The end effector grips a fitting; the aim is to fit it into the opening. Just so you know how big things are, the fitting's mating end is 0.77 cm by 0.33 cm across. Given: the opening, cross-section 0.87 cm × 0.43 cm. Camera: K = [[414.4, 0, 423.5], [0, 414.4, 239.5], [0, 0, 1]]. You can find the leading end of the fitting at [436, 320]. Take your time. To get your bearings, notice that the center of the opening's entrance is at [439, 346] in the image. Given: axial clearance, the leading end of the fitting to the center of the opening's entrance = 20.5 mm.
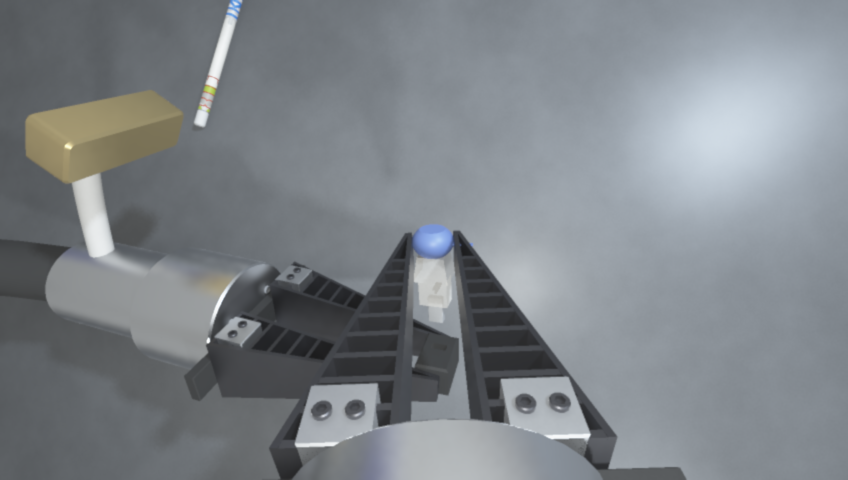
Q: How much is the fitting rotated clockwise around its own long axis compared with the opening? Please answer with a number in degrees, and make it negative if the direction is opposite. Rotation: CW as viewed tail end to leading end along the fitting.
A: 1

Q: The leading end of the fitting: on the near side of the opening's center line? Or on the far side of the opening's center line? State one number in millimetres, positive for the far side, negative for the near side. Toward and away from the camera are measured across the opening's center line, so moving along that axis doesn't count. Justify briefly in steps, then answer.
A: Leading end at [436, 320], opening at [439, 346]
Gap along the axis ≈ 20.5 mm
Pushed straight in, it lands at [437, 349]
Its miss has a component of 3.1 px to the near side
Scale that way ≈ 1.29 px/mm
Offset = 3.1 / 1.29 = 2.4 mm
Answer: -2.4

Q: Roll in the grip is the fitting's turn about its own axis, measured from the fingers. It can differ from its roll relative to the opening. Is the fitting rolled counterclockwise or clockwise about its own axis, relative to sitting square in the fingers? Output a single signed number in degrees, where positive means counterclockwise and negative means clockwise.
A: -18

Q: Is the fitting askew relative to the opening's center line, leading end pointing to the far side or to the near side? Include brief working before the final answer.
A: If it were straight, the fitting would be seen about 50° from end-on
It's seen about 56° from end-on
Its tail end leans 56 - 50 = 6° to the far side, so its leading end points to the near side
Answer: Near side

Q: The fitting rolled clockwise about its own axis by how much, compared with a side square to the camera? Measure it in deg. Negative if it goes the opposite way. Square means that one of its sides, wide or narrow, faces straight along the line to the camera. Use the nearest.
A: 18
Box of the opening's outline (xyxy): [430, 342, 447, 350]
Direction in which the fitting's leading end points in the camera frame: [0.05, 0.92, 0.39]
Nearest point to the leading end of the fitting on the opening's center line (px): [438, 317]
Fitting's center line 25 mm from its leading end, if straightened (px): [435, 281]
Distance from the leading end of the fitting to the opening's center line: 2.5 mm
